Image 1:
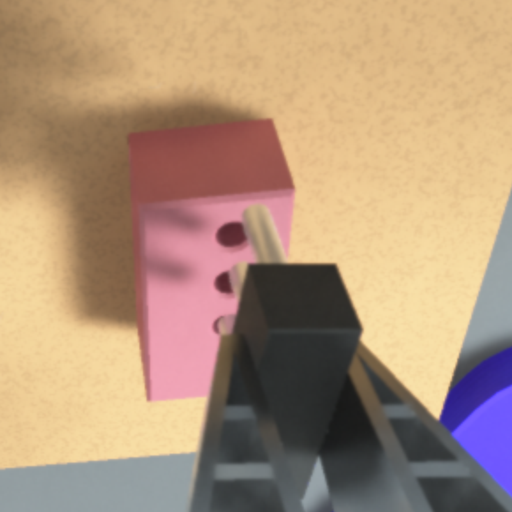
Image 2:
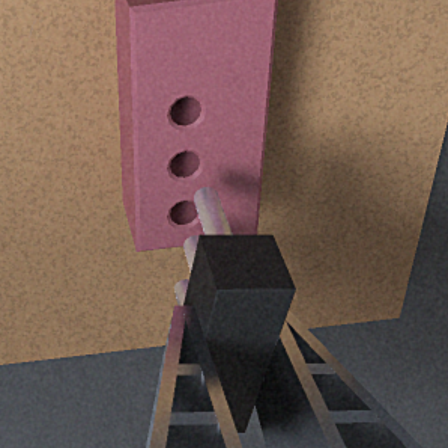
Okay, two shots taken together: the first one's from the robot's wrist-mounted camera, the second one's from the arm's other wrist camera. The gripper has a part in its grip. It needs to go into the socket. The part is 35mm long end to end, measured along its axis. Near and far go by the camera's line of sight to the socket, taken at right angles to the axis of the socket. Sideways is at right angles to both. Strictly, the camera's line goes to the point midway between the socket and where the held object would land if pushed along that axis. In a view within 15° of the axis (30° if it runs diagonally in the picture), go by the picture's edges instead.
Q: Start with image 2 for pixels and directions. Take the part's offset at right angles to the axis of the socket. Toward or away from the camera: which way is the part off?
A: Away from the camera
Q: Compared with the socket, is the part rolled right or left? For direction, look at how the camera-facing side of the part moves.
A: Right
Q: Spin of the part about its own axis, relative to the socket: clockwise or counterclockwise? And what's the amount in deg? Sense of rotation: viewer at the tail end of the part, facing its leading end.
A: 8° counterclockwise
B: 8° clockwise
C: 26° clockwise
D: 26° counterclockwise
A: B
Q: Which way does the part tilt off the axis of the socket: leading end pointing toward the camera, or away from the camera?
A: Toward
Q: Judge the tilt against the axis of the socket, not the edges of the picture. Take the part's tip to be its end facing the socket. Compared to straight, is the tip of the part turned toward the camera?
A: Yes
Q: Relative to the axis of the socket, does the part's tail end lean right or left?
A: Left
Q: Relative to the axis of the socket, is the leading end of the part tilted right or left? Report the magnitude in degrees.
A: 2° right
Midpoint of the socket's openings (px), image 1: [230, 284]
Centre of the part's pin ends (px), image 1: [242, 272]
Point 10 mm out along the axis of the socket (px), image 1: [239, 322]
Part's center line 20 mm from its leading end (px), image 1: [266, 352]
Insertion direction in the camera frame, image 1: [-0.03, -0.73, 0.68]
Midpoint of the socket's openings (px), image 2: [185, 166]
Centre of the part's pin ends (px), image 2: [194, 244]
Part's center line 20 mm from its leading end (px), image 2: [215, 310]
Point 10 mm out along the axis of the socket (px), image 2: [196, 191]
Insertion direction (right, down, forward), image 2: [-0.06, -0.63, 0.77]
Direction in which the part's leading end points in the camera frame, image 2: [-0.04, -0.68, 0.73]
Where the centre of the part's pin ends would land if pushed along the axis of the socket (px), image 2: [184, 217]
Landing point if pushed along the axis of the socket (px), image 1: [233, 233]
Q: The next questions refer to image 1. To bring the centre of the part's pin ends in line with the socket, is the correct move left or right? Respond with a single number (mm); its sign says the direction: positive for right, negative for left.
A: -2.6
